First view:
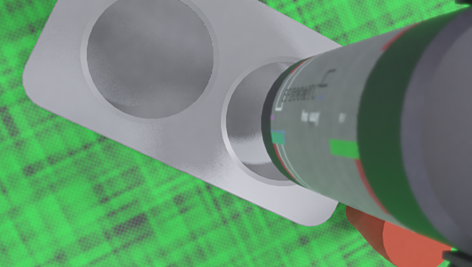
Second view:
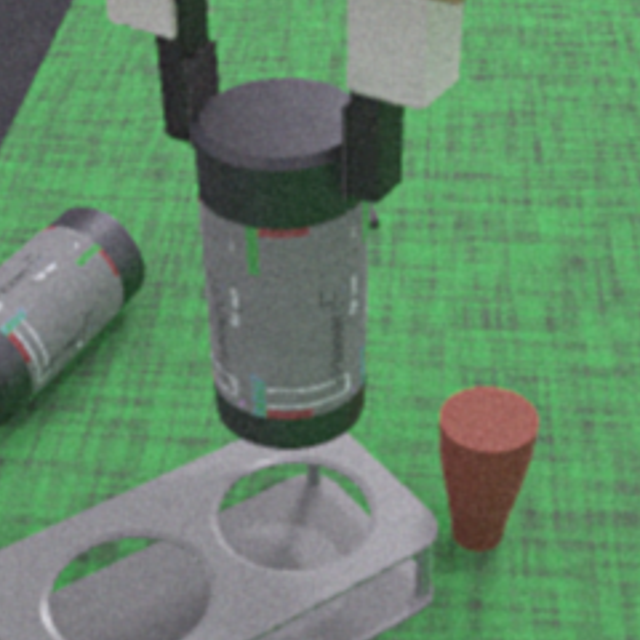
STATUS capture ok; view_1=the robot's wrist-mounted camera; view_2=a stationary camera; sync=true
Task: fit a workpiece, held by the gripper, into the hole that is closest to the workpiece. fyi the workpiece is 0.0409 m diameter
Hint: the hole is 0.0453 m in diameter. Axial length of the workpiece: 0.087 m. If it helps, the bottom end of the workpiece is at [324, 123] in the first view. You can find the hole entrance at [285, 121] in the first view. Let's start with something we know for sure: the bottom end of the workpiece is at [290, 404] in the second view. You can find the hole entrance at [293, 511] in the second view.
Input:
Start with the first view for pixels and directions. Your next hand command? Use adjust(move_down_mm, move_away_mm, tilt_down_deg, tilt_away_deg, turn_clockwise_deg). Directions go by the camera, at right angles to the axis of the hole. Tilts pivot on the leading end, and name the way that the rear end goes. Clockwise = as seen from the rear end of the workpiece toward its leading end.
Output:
adjust(-0.1, -0.3, 0, 0, 0)
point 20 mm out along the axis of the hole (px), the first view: [301, 122]
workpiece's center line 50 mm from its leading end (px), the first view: [407, 126]
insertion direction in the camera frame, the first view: [-0.20, -0.04, 0.98]
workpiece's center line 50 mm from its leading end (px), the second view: [285, 252]
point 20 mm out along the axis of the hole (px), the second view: [292, 462]
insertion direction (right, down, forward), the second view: [0.02, 0.73, 0.68]
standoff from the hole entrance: 41 mm
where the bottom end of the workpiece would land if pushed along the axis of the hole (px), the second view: [294, 511]
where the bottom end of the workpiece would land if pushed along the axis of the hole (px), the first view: [285, 121]
